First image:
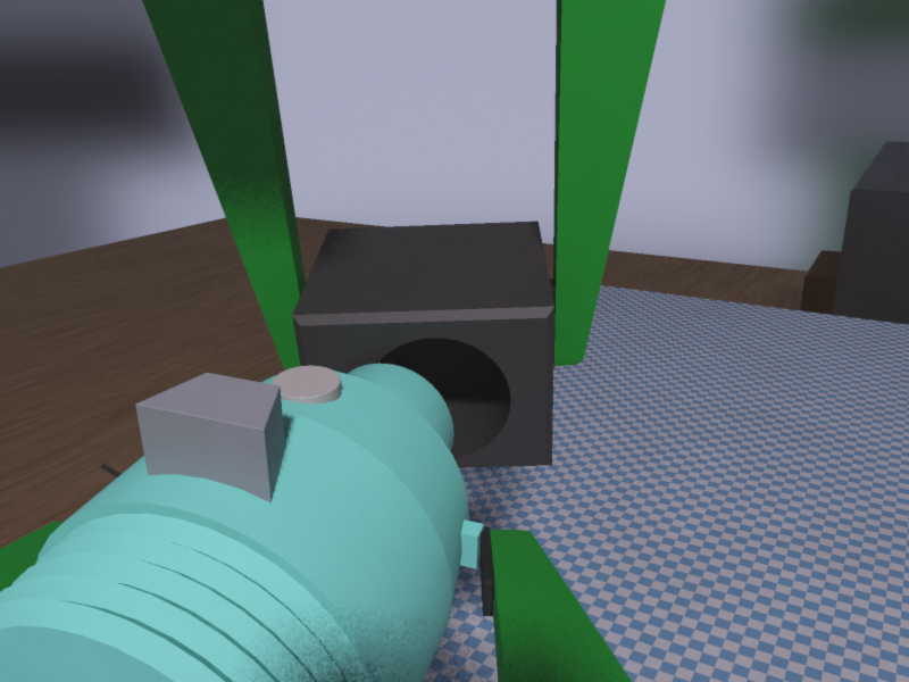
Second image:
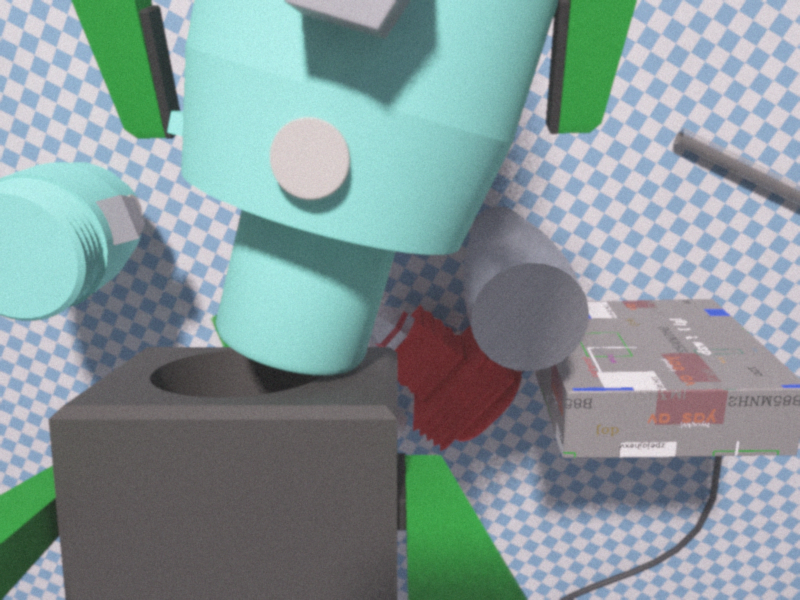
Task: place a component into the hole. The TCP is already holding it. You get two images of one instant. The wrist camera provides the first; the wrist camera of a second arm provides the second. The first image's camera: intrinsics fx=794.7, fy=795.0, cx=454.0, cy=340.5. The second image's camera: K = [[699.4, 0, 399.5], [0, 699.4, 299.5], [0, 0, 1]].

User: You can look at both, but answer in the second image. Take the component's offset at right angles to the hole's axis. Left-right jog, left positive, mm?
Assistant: 9.7 mm
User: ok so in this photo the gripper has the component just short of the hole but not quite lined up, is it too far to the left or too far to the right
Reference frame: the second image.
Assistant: too far to the right
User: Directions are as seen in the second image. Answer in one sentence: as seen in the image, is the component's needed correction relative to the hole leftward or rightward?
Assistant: Its needed correction is leftward.
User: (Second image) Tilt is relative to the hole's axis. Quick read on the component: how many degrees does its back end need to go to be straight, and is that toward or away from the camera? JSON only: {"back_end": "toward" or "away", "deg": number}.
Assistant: {"back_end": "away", "deg": 8}
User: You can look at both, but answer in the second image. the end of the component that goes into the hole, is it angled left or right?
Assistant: left
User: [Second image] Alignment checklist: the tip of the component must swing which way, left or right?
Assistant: right
